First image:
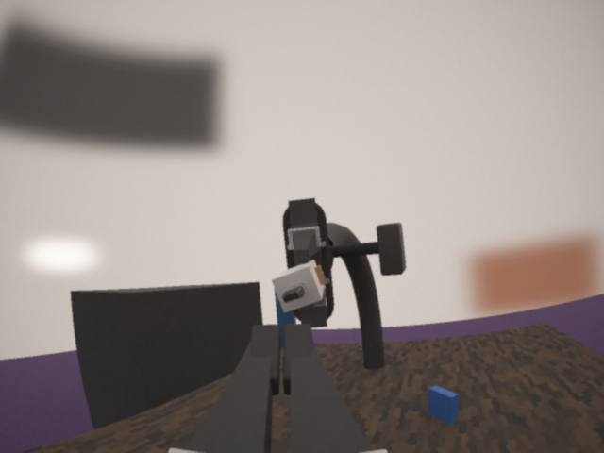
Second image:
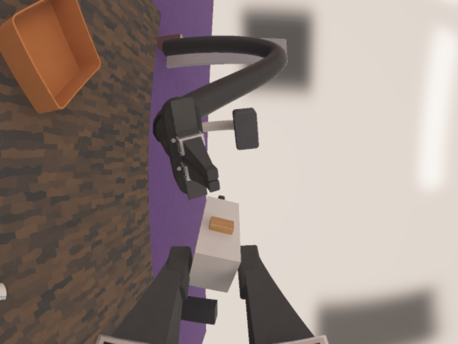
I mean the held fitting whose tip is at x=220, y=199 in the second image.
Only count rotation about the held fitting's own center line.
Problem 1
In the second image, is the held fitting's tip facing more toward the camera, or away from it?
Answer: Away
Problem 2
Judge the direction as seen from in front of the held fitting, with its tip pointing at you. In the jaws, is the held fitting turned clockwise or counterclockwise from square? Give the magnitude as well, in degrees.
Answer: Counterclockwise, 15°
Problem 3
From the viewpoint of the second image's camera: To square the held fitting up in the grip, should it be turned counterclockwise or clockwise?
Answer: Counterclockwise
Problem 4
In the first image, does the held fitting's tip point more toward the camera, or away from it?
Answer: Toward
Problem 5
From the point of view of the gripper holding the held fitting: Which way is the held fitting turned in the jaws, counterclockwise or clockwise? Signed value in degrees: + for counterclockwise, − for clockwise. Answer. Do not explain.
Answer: -15
